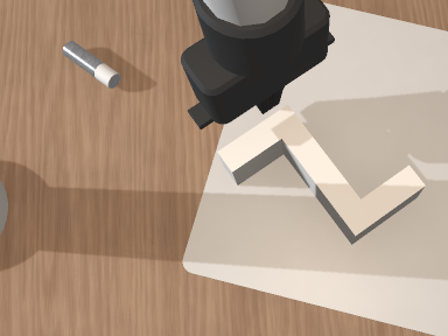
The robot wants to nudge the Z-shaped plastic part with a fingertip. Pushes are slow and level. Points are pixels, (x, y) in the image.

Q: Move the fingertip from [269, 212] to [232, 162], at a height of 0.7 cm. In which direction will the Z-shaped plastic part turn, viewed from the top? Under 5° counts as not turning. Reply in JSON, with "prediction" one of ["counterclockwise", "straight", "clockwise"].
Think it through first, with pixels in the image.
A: In the image, it goes mostly up.
The center of mass is at [320, 175].
The push's line passes left of the center of mass.
Pushing up, left of the center of mass, turns it clockwise.
Answer: {"prediction": "clockwise"}
